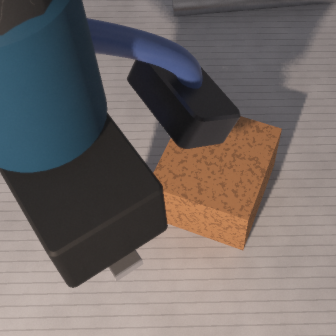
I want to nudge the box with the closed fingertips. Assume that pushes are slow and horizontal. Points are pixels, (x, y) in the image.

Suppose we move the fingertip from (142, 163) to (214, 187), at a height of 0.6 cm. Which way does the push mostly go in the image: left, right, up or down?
right

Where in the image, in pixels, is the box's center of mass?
(216, 174)

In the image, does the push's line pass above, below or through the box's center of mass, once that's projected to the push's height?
Through it

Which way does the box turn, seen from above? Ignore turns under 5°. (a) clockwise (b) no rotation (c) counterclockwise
b
